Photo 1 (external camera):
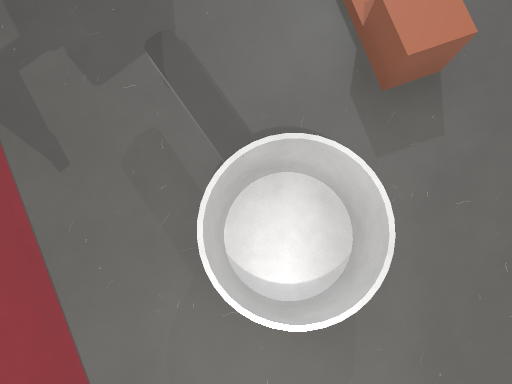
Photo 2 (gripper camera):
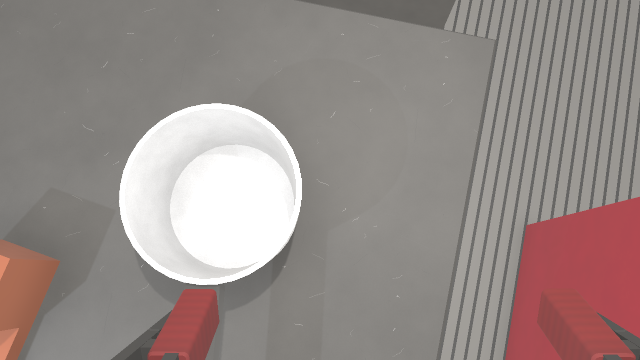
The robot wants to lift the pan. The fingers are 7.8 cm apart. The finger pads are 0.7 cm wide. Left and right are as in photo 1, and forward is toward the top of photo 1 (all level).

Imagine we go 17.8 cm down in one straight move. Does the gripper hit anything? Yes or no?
No
